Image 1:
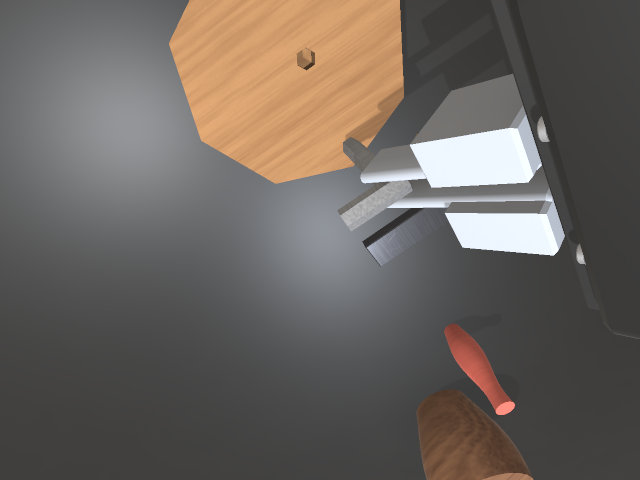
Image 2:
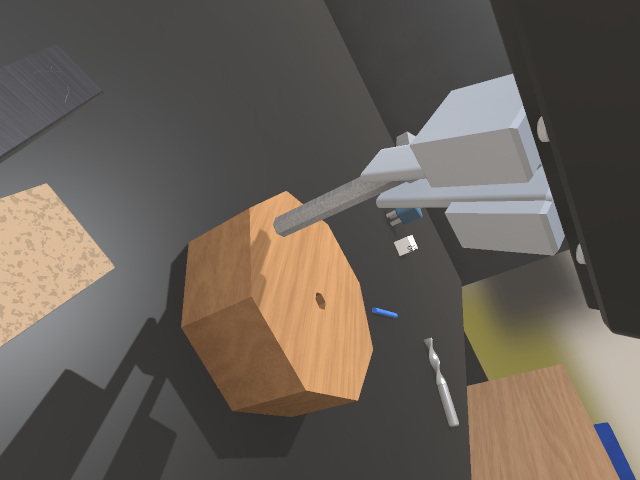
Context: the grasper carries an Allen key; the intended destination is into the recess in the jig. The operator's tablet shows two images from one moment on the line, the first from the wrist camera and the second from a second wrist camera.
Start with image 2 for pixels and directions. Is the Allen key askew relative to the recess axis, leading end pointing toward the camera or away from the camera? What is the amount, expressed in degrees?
0°
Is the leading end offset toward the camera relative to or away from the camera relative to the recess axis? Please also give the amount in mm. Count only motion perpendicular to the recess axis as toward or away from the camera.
Toward, 19 mm
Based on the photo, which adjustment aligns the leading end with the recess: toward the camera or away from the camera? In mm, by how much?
Away, 19 mm
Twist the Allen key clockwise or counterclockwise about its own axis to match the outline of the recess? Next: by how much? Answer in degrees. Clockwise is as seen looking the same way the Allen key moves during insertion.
0°
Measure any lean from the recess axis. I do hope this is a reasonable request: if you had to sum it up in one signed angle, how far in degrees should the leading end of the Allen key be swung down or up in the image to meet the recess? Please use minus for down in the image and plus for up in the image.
-2°
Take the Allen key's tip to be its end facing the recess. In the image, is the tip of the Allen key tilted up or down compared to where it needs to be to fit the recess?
up
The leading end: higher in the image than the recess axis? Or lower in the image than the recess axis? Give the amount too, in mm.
Higher, 35 mm
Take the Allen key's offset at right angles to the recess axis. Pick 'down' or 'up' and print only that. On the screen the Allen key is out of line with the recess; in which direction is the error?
up
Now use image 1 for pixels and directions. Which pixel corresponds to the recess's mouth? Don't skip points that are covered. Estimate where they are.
[306, 59]
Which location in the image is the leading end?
[350, 145]
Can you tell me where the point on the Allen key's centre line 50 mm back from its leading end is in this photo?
[389, 182]
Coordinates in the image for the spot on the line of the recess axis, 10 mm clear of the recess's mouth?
[309, 61]
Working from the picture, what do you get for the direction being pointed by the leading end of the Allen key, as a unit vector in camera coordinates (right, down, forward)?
[-0.17, -0.45, 0.88]
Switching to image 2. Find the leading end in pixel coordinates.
[278, 227]
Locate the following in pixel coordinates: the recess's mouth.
[320, 300]
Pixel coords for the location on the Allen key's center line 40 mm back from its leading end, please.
[370, 185]
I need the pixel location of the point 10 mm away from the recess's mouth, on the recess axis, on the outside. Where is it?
[340, 293]
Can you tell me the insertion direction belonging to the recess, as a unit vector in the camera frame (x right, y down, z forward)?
[-0.82, 0.40, 0.40]
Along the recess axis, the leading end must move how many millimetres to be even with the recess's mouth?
6 mm
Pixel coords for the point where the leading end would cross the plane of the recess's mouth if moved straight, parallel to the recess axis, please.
[266, 234]
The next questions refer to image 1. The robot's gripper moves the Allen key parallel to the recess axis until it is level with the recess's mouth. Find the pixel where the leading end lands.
[347, 142]
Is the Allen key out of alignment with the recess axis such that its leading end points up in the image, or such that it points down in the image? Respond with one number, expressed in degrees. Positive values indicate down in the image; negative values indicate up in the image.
2
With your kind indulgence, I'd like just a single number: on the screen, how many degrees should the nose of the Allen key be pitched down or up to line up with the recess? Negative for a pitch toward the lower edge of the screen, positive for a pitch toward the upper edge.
+2°
